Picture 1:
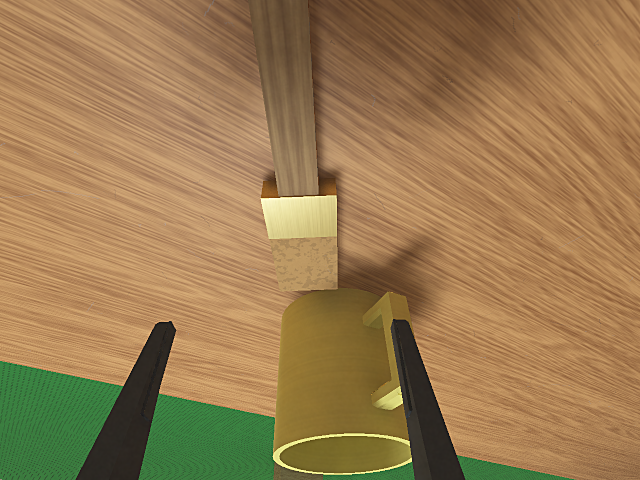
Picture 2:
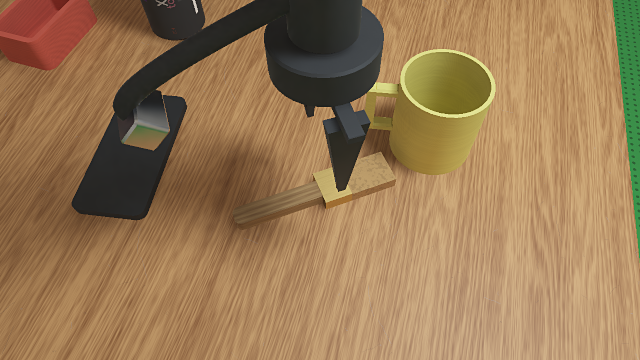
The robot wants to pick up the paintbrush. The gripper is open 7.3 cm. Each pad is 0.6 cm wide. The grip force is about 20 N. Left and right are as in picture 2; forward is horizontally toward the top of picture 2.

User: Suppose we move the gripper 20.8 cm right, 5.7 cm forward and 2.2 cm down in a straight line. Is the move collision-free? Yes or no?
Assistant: No
